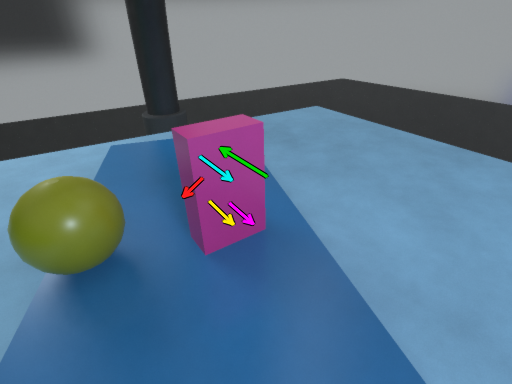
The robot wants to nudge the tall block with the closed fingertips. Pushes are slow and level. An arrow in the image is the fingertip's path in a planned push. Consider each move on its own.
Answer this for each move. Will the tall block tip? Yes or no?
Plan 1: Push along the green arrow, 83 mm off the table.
Yes
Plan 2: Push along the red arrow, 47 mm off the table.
No
